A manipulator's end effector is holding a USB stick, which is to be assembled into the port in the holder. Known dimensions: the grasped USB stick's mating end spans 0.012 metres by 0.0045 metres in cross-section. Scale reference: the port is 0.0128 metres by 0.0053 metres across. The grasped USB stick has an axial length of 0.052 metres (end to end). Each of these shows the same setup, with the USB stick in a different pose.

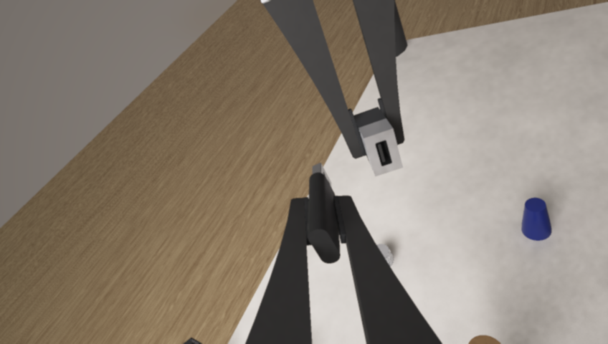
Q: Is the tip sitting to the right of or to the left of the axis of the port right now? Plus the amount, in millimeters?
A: left, 30.1 mm
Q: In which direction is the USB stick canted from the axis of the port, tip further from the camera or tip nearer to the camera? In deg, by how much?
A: further, 1°
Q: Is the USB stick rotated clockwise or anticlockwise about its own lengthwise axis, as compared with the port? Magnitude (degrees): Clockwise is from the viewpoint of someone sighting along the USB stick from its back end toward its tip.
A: anticlockwise, 7°
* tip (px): (321, 174)
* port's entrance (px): (383, 153)
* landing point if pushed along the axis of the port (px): (321, 173)
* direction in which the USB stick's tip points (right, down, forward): [0.03, -0.47, 0.88]

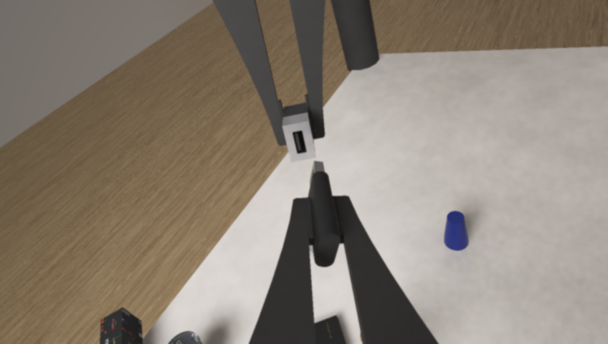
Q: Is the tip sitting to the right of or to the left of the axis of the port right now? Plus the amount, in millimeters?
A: right, 6.8 mm
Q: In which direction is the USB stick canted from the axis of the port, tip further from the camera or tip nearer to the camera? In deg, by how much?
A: nearer, 3°
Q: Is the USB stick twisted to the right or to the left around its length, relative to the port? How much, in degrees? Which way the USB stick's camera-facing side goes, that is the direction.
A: right, 21°
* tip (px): (316, 171)
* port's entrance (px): (299, 142)
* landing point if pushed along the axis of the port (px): (313, 150)
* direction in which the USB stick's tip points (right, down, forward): [-0.04, -0.53, 0.85]

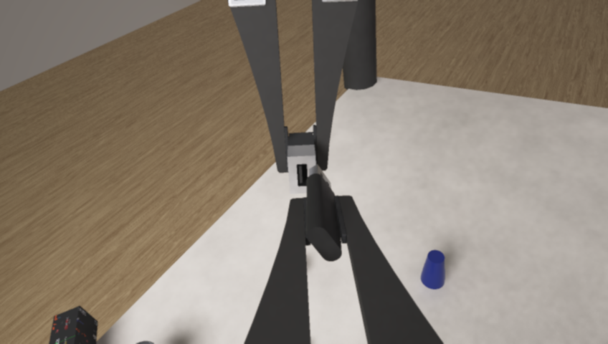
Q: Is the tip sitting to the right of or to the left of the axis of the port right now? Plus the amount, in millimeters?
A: right, 8.6 mm
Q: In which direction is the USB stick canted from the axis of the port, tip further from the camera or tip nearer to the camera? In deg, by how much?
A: further, 2°
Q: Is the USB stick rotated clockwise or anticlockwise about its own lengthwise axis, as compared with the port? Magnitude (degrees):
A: anticlockwise, 31°
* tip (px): (320, 175)
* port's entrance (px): (302, 175)
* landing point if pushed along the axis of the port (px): (319, 167)
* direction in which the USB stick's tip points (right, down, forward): [0.01, -0.45, 0.90]

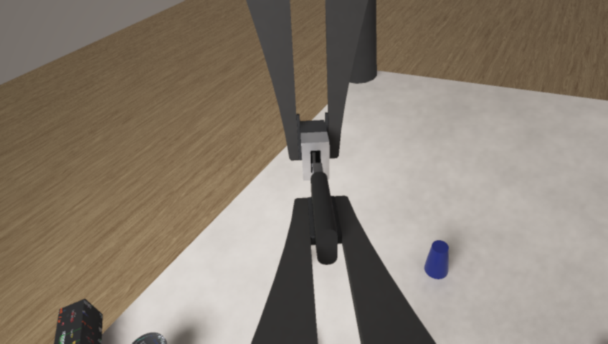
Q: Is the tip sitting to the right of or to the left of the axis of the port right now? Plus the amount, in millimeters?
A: 0.0 mm
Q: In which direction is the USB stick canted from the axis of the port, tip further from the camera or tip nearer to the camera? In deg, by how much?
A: 0°
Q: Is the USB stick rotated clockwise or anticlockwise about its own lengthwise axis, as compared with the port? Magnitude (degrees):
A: 0°
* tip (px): (317, 174)
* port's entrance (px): (315, 161)
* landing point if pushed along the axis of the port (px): (315, 161)
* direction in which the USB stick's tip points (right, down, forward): [-0.03, -0.48, 0.88]

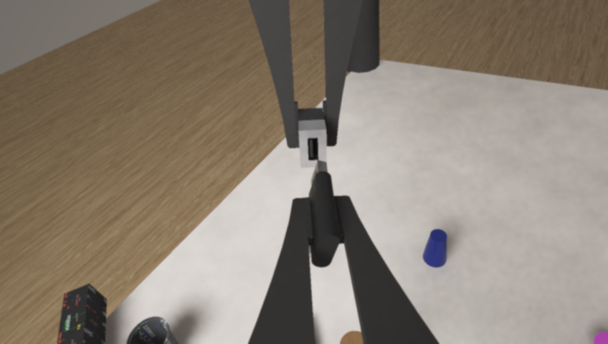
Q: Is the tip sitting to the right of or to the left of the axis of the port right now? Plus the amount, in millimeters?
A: right, 1.5 mm
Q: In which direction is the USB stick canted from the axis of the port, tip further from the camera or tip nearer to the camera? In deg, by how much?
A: nearer, 2°
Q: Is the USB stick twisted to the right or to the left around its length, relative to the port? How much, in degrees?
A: right, 17°
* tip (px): (318, 171)
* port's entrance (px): (313, 149)
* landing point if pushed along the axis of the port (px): (316, 154)
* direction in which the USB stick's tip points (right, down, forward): [-0.01, -0.54, 0.84]

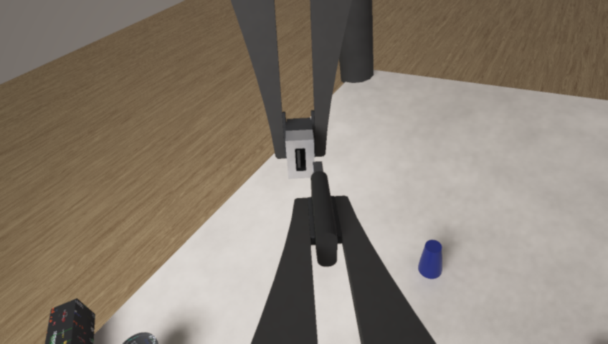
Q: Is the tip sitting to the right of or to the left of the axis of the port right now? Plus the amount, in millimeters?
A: right, 7.6 mm
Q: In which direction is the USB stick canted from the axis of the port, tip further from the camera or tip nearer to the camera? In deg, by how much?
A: nearer, 3°
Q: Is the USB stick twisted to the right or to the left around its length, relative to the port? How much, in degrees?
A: 0°
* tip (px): (317, 172)
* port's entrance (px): (300, 159)
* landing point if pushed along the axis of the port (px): (316, 160)
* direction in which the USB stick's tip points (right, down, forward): [-0.03, -0.52, 0.85]
